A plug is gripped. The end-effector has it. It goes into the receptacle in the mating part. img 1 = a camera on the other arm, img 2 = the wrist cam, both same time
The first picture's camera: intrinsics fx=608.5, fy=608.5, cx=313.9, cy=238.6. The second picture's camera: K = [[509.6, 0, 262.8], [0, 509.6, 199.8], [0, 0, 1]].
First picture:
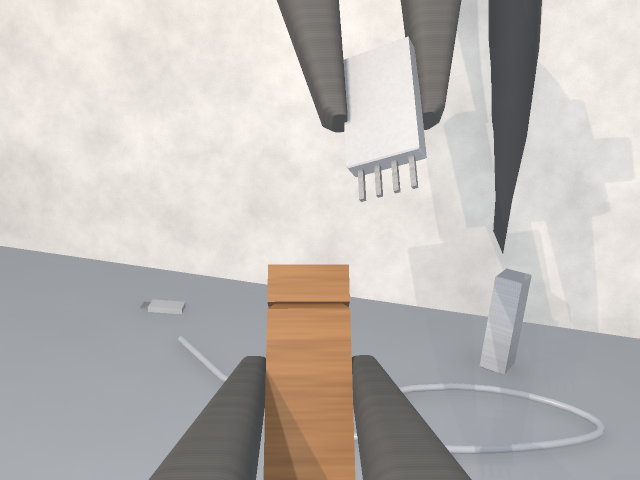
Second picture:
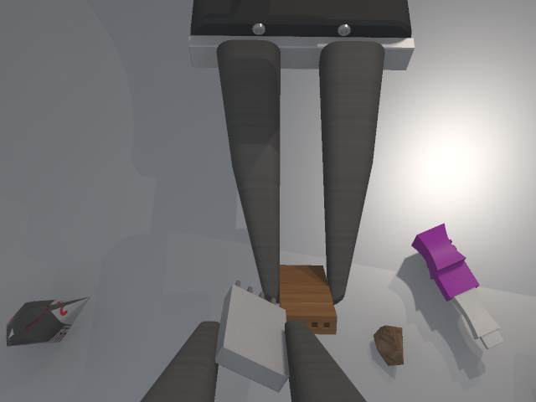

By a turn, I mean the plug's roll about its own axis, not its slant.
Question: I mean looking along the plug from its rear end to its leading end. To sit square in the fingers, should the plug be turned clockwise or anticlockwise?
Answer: anticlockwise

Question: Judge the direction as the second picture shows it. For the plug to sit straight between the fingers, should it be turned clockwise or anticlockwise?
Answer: anticlockwise

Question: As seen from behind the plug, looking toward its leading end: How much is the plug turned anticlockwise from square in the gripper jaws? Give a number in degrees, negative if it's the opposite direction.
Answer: -28
